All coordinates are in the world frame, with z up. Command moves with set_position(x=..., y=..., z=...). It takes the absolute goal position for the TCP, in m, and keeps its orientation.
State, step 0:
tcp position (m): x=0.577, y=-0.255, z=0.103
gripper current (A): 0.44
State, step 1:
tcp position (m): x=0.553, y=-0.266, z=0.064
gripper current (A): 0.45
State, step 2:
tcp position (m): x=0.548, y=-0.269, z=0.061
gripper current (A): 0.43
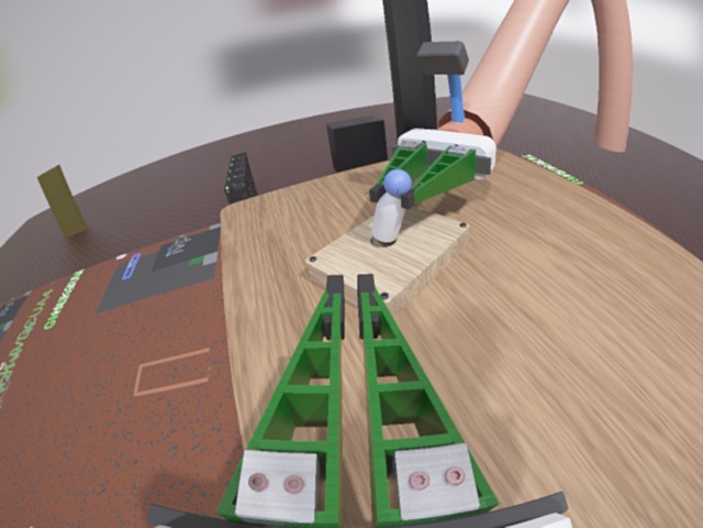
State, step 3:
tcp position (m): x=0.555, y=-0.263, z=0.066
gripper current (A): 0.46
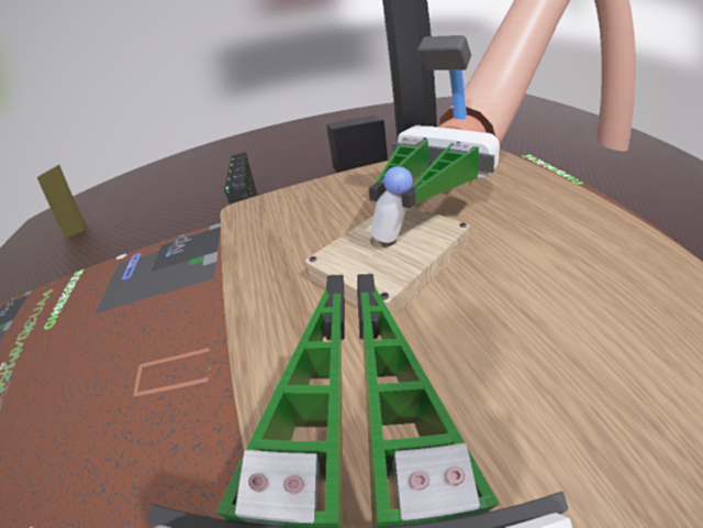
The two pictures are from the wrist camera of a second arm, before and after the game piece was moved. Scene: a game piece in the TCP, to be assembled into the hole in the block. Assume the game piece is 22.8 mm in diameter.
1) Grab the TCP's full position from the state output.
x=0.555, y=-0.263, z=0.066
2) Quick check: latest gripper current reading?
0.46 A
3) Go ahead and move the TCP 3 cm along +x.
set_position(x=0.585, y=-0.263, z=0.066)
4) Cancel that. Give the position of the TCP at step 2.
x=0.548, y=-0.269, z=0.061
